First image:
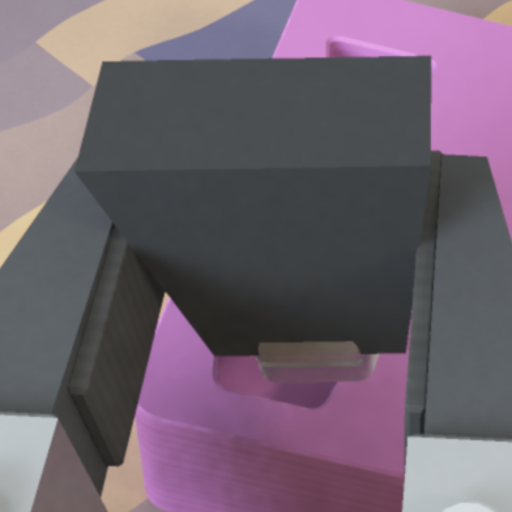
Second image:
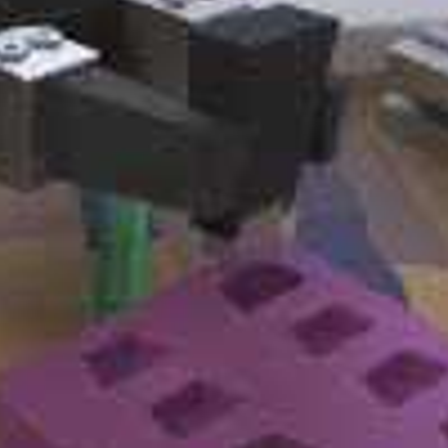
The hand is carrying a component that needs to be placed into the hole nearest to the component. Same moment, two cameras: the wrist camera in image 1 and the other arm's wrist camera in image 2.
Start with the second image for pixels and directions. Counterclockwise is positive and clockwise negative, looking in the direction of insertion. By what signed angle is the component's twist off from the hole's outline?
+10°

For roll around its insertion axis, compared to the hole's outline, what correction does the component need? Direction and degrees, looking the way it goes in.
Clockwise 10°

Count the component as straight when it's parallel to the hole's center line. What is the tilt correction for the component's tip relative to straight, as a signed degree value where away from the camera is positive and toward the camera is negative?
+11°

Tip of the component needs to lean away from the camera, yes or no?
Yes

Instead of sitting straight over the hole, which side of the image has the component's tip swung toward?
Left

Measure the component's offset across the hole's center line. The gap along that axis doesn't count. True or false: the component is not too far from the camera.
True

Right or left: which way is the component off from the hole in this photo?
It's off to the left.

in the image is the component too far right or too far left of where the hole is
too far left
